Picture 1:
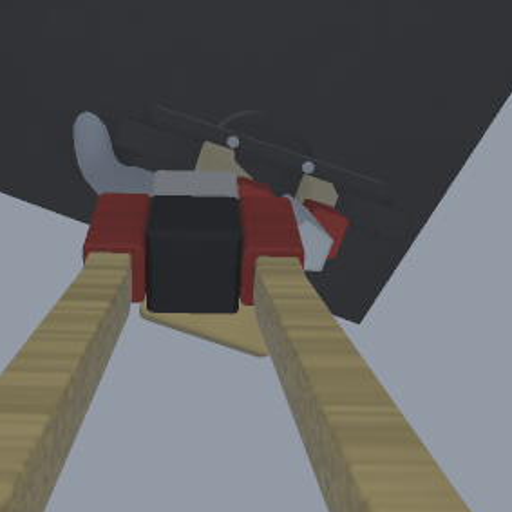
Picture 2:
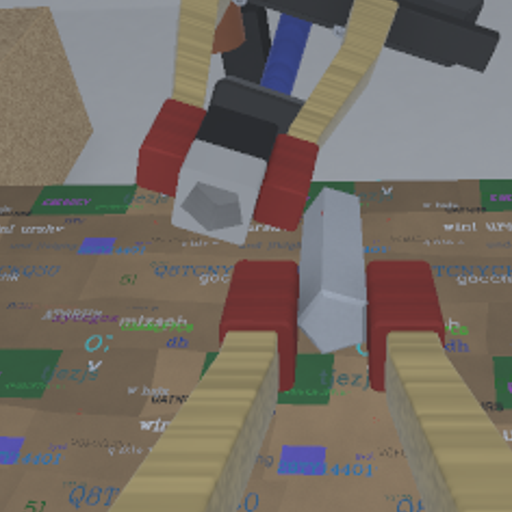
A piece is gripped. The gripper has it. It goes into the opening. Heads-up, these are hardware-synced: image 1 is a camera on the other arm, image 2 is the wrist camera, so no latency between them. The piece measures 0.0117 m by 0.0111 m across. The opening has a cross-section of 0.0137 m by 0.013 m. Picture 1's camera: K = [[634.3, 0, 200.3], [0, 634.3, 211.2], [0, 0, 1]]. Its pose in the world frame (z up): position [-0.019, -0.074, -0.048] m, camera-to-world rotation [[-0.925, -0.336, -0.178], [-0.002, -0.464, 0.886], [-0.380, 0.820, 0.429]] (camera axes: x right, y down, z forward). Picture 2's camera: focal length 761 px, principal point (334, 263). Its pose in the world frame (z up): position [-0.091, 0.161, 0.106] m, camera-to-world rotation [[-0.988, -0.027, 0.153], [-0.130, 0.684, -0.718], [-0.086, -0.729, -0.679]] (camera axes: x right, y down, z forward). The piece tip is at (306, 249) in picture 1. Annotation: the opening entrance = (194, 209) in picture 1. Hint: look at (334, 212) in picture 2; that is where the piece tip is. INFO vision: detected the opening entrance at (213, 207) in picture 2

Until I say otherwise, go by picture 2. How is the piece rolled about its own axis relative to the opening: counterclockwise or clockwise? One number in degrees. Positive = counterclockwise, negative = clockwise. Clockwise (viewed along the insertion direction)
0

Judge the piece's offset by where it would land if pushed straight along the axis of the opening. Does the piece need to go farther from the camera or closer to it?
Farther from the camera, by 9.7 mm.

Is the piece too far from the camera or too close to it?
Too close to the camera, by 9.7 mm.

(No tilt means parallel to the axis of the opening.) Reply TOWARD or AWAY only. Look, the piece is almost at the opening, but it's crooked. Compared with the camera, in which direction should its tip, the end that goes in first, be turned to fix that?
TOWARD

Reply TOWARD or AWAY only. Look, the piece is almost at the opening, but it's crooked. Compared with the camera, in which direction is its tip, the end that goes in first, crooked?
AWAY

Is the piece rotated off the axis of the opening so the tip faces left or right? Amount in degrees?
Left, 2°
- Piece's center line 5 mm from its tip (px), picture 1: (303, 244)
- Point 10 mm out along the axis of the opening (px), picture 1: (195, 187)
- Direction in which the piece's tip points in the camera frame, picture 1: [-0.03, 0.17, -0.99]
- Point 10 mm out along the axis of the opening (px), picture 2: (201, 239)
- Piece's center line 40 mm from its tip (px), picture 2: (334, 312)
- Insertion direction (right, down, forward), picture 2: [0.13, -0.69, 0.71]
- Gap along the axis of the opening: 1.6 mm
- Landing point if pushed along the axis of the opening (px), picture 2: (335, 207)
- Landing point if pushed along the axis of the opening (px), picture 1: (307, 252)
